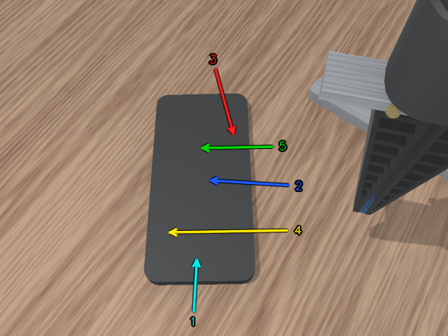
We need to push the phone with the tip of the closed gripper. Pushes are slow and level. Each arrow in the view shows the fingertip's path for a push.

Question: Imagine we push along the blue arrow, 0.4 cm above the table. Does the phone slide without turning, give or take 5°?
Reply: Yes

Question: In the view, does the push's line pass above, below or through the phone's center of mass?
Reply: Through it

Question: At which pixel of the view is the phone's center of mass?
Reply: [201, 179]

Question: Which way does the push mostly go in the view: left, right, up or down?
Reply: left

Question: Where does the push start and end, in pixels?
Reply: From [288, 185] to [211, 180]
